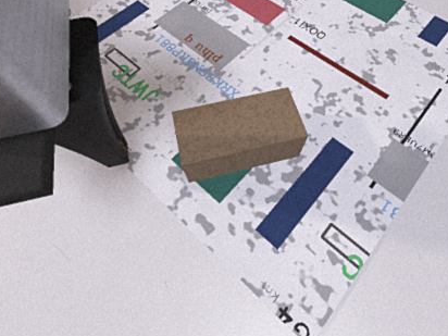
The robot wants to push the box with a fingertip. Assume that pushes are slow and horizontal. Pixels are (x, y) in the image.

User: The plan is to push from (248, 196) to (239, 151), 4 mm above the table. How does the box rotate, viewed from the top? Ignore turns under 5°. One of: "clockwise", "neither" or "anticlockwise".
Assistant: neither
